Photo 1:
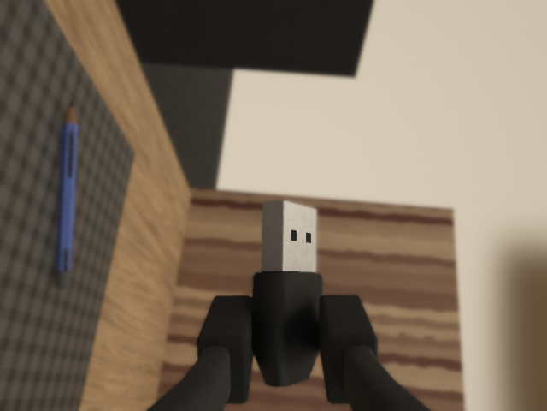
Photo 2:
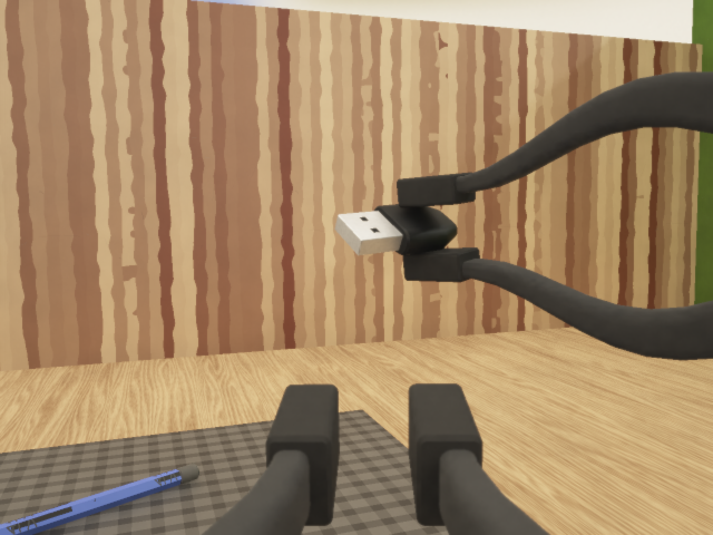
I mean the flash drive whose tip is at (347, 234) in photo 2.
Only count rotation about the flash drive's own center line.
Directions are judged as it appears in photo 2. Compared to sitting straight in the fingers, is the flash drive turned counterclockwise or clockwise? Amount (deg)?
clockwise, 31 degrees

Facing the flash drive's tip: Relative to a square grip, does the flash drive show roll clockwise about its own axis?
yes
